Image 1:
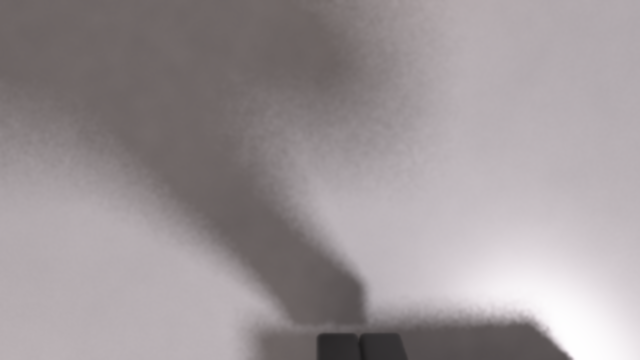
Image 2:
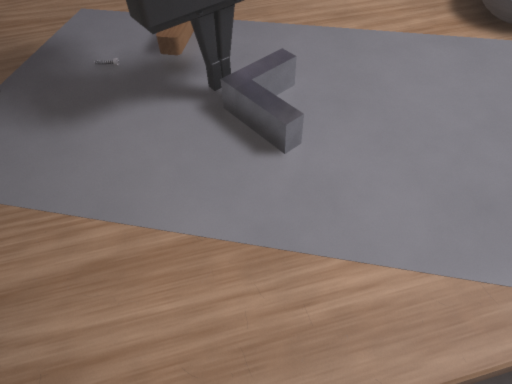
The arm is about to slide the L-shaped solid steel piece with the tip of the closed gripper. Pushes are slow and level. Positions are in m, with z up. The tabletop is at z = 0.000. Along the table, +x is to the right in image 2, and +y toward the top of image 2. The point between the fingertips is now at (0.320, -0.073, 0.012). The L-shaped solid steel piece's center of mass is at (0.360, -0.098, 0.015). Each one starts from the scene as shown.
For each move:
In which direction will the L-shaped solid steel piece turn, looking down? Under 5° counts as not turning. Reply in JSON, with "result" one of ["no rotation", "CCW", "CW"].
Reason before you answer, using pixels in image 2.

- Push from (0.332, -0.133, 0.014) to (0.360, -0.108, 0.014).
Center of mass: (263, 97)
Path: (230, 125) to (263, 106)
Looking along the push, its line passes 0.008 m right of the center of mass.
Pushing on the right turns it counterclockwise.
Answer: {"result": "CCW"}

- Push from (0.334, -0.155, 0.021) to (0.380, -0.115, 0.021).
Center of mass: (263, 97)
Path: (231, 137) to (288, 104)
Looking along the push, its line passes 0.027 m right of the center of mass.
Pushing on the right turns it counterclockwise.
Answer: {"result": "CCW"}
